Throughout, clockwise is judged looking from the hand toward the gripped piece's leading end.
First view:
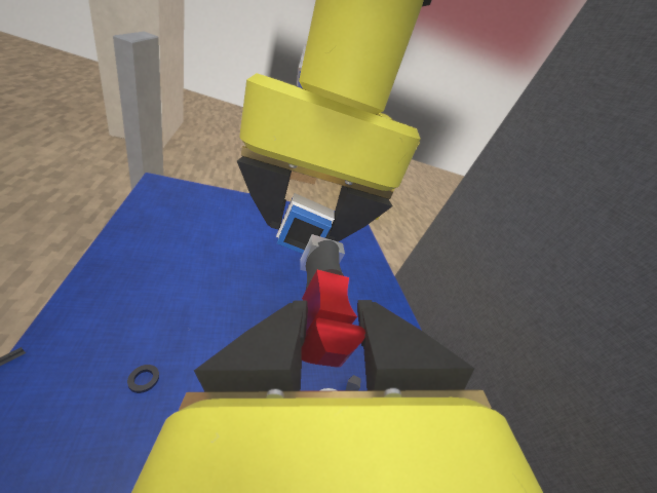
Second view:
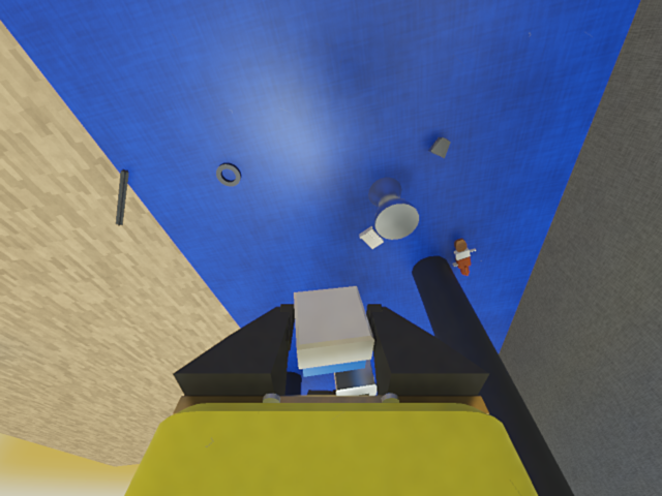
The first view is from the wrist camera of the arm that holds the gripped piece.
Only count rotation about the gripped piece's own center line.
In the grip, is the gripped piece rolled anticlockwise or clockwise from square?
Clockwise
